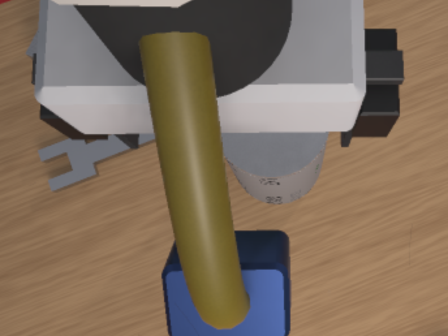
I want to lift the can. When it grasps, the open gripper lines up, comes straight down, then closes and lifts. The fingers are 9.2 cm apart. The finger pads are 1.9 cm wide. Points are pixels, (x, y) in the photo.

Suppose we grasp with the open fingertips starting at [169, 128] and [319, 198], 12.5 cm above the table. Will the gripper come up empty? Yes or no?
Yes
